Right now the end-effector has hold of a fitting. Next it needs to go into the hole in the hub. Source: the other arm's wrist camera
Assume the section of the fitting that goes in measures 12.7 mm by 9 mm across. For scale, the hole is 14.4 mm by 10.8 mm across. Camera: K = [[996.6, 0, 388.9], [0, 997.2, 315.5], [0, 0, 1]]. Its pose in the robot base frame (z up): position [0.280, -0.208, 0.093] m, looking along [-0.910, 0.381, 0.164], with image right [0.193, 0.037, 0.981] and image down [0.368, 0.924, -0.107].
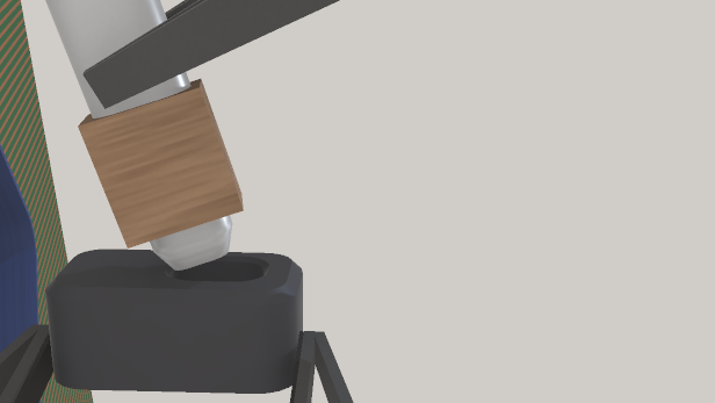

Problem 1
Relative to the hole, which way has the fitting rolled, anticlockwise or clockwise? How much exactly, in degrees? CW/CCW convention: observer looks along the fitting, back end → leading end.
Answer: 9 degrees anticlockwise
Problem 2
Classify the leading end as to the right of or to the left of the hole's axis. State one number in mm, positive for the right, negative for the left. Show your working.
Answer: Leading end at [201, 258], hole at [217, 268]
Gap along the axis ≈ 1.5 mm
Pushed straight in, it lands at [202, 267]
Its miss has a component of 15.6 px to the left
Scale that way ≈ 6.51 px/mm
Offset = 15.6 / 6.51 = 2.4 mm
=> -2.4
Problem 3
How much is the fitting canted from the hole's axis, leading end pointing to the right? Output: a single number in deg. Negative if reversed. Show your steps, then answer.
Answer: Leading end at [201, 258]
30 mm back along its center line: [129, 69]
If it were straight, that would be at [192, 60]
The difference has a component of 64.0 px to the left
At about 7.09 px/mm, that's 64.0 / 7.09 = 9.0 mm
Its back end leans asin(9.0 / 30) = 17° that way, so its leading end points to the right
=> 17
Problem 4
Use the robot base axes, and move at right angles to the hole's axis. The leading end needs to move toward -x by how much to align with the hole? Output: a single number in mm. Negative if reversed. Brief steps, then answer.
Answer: Move to the right ≈ 2.4 mm, along [0.02, 0.07, 1.00]
Move away from the viewer ≈ -0.4 mm, along [-1.00, 0.00, 0.02]
x: 2.4 × 0.02 + -0.4 × -1.0 = 0.4 mm
=> -0.4
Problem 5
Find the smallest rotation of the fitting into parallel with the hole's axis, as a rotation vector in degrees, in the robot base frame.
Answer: [-17, 0, 3]
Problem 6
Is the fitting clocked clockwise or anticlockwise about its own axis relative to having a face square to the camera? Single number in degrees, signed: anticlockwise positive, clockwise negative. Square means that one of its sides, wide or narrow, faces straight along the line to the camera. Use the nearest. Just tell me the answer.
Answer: -6
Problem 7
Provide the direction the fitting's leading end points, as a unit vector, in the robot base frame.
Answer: [0.05, 0.97, 0.24]
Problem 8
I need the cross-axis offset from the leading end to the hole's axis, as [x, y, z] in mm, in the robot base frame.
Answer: [0.4, 0.2, 2.4]
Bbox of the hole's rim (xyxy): [169, 256, 264, 280]
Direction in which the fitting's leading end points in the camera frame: [0.28, 0.89, 0.36]
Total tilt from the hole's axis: 18 degrees
